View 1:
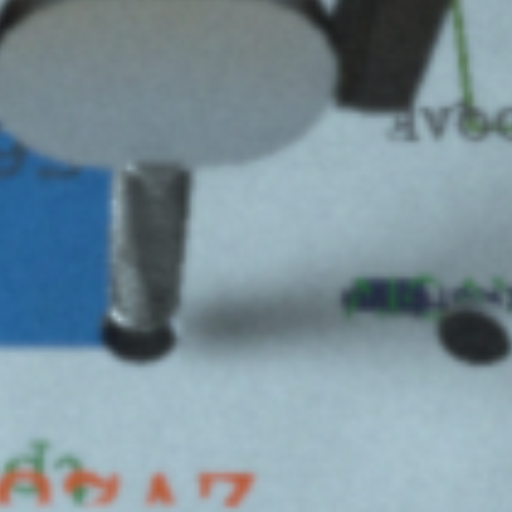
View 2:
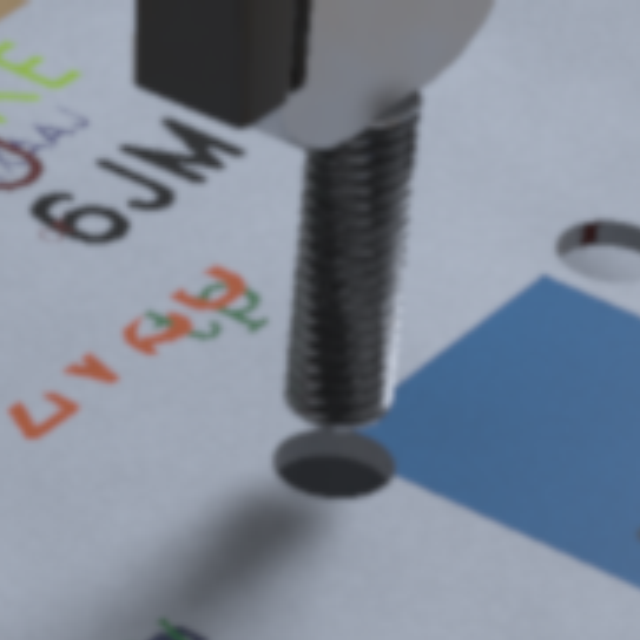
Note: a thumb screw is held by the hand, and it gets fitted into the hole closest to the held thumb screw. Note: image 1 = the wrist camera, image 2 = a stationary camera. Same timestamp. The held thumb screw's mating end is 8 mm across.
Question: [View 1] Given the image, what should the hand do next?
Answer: It's lined up and straight, so push it straight in.
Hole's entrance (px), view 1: (139, 330)
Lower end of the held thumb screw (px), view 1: (143, 302)
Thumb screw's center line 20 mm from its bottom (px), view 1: (152, 183)
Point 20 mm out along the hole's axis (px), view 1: (147, 218)
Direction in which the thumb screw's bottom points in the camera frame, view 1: [0.00, 0.41, 0.91]
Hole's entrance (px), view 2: (333, 463)
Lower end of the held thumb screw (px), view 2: (337, 402)
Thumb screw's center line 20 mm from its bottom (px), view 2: (359, 165)
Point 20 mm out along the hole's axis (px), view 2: (355, 231)
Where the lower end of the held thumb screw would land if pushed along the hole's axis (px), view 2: (331, 464)
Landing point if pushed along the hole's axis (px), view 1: (141, 330)
